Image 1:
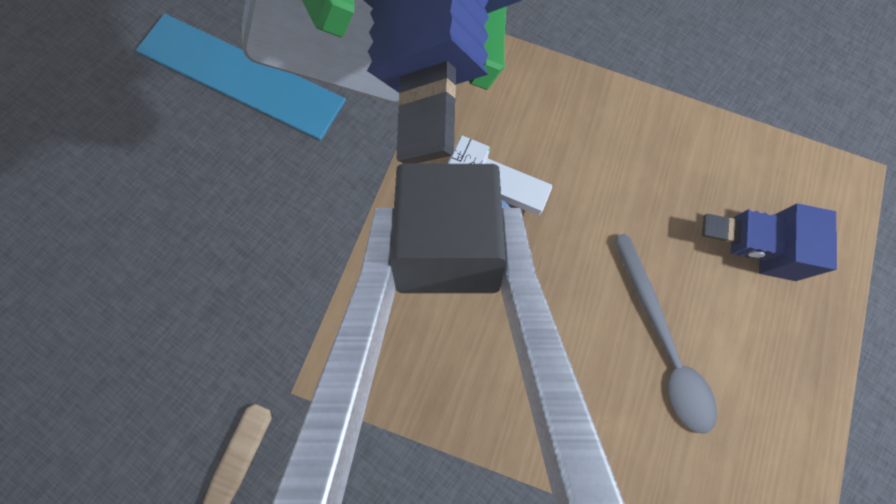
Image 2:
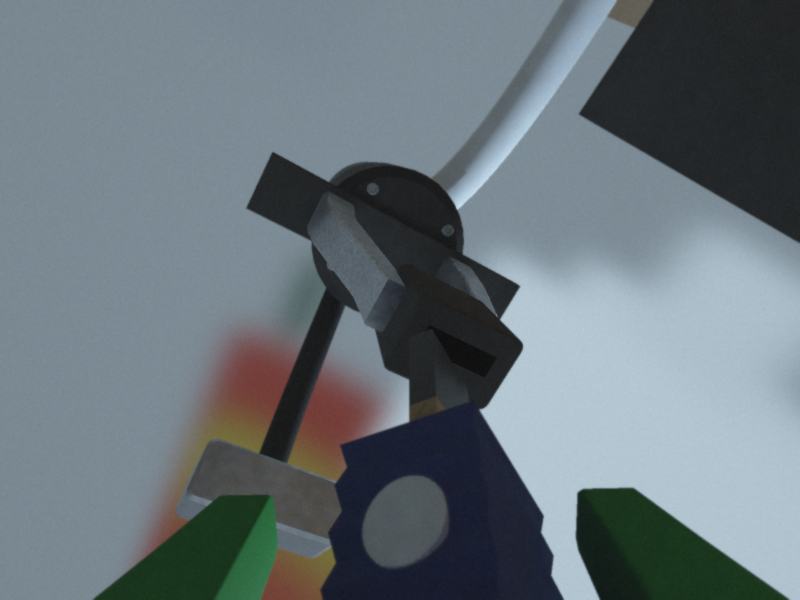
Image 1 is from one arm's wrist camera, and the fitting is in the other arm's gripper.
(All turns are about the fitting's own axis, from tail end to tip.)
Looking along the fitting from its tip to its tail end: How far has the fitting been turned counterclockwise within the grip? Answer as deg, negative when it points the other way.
-24

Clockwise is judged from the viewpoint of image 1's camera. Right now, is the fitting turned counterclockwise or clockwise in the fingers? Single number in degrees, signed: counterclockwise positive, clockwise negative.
-24

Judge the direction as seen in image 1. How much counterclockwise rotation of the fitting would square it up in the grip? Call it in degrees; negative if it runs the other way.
24

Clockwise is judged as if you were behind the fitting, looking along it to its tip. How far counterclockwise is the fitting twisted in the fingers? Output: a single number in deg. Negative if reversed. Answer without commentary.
24
